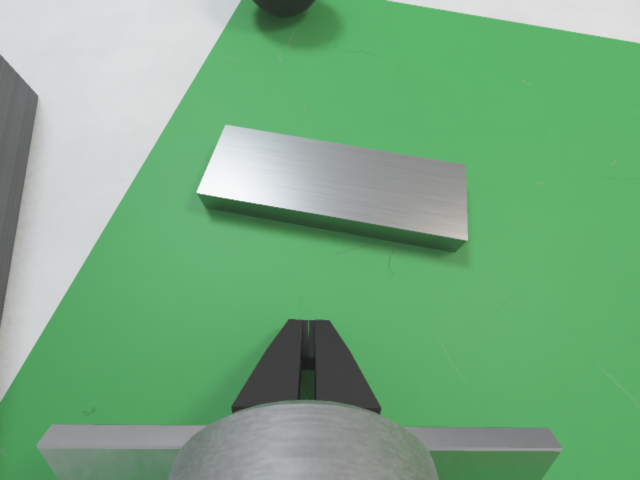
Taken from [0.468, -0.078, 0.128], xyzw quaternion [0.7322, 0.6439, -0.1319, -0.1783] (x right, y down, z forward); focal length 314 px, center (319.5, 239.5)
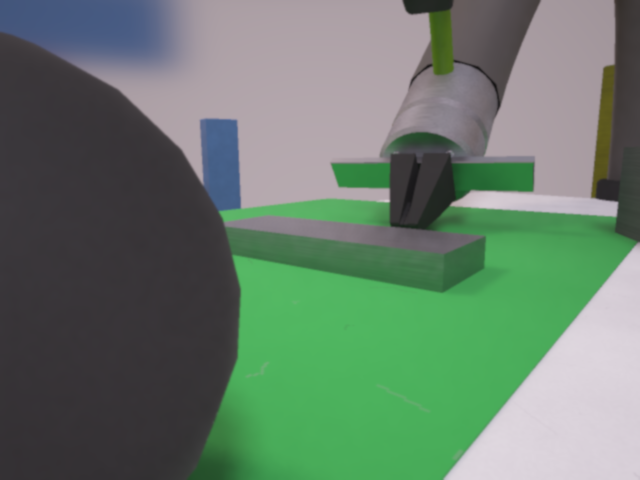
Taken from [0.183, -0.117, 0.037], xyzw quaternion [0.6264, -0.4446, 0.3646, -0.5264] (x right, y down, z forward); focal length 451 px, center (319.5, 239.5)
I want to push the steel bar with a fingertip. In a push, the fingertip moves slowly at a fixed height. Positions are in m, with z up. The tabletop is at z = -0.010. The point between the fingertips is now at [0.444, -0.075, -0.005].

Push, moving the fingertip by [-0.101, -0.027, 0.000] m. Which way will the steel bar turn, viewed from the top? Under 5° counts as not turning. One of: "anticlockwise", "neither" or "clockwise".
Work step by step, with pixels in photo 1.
The push goes from [308, 325] to [236, 145].
In photo 1, it goes mostly up.
The center of mass is at [335, 186].
The push's line passes left of the center of mass.
Pushing up, left of the center of mass, turns it clockwise.
Answer: clockwise

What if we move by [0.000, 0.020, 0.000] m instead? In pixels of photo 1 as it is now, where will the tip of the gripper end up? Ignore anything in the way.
[355, 319]

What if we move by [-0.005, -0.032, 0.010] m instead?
[225, 319]

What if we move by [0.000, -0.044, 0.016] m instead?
[185, 334]

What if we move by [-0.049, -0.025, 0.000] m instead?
[243, 228]

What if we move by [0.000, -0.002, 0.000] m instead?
[303, 326]
